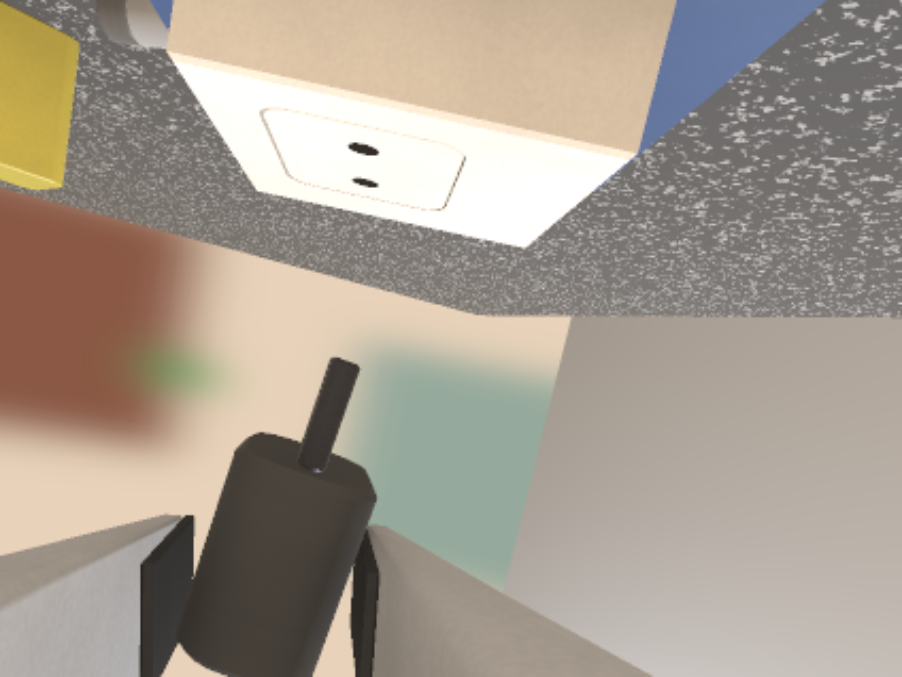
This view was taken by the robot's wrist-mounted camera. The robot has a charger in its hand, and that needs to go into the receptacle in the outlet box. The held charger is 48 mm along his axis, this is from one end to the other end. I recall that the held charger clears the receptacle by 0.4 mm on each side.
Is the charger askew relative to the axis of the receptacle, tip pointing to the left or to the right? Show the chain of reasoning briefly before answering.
Tip at [344, 360]
30 mm back along its center line: [284, 535]
If it were straight, that would be at [309, 542]
The difference has a component of 25.5 px to the left
At about 6.11 px/mm, that's 25.5 / 6.11 = 4.2 mm
Its rear end leans asin(4.2 / 30) = 8° that way, so its tip points to the right
Final answer: Right
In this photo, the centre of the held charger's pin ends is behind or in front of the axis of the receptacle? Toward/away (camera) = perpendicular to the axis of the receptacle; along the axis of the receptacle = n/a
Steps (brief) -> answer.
Tip at [344, 360], receptacle at [364, 167]
Gap along the axis ≈ 33.7 mm
Pushed straight in, it lands at [389, 135]
Its miss has a component of 36.4 px toward the viewer
Scale that way ≈ 1.97 px/mm
Offset = 36.4 / 1.97 = 18.5 mm
Final answer: In front
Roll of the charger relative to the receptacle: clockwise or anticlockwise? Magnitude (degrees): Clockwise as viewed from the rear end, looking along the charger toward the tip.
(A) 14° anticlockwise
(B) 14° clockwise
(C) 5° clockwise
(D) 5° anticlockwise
C
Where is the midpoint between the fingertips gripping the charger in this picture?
[274, 570]
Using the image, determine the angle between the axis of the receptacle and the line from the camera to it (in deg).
74
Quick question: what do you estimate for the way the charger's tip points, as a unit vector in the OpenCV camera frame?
[0.34, -0.93, -0.15]
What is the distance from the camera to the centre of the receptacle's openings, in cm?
12.9 cm
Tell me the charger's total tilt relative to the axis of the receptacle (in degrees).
8
